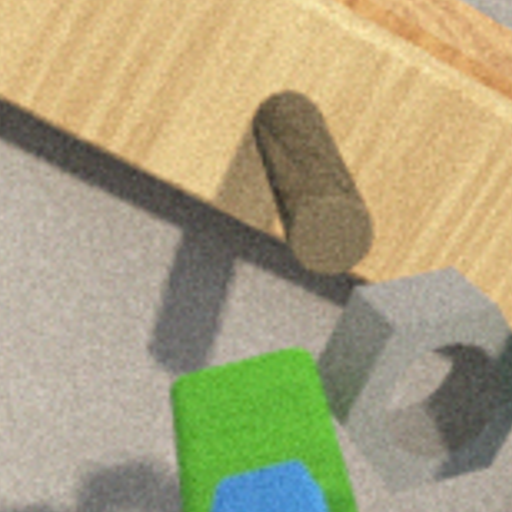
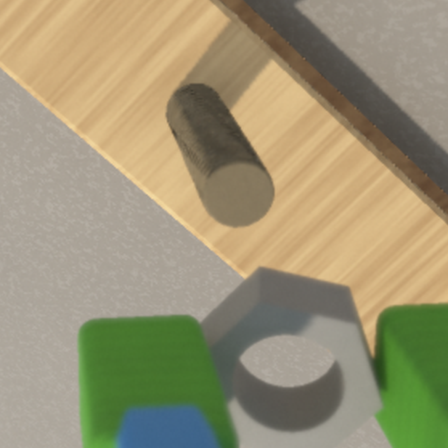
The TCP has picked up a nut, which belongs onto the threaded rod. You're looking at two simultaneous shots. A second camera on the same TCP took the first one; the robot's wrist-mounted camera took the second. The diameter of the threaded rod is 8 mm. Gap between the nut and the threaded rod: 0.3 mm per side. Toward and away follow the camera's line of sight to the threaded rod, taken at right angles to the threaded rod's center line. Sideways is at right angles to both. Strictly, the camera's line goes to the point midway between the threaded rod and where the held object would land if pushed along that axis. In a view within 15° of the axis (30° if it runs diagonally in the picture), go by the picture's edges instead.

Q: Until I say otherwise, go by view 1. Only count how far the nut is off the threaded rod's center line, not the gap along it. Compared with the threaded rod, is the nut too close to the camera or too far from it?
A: Too close
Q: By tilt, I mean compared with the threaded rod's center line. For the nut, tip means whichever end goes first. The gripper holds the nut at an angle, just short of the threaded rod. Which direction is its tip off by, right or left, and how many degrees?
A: Left, 12 degrees
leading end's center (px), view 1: (402, 356)
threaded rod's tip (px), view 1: (332, 237)
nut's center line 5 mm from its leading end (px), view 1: (433, 389)
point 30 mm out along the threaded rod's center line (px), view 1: (403, 420)
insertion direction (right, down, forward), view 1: [-0.04, -0.31, 0.95]
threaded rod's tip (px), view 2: (239, 195)
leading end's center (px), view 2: (286, 341)
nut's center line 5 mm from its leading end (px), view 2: (287, 372)
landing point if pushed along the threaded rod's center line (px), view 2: (227, 218)
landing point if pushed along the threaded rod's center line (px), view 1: (339, 208)
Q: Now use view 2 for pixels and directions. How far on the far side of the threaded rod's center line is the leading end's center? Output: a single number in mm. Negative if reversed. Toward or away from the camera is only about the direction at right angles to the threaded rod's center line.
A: 1.8
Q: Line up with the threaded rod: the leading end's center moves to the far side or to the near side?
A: near side
